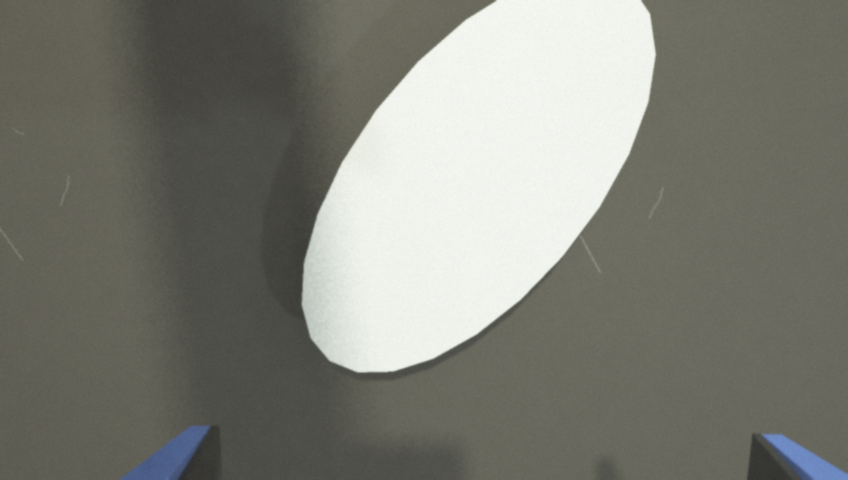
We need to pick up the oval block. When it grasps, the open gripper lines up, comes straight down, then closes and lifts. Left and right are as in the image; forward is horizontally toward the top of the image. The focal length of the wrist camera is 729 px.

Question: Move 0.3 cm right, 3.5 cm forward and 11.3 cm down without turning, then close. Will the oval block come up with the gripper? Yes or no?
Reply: Yes

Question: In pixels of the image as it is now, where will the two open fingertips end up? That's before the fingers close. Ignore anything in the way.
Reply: [321, 178] and [619, 181]

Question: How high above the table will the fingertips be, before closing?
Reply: 1.5 cm
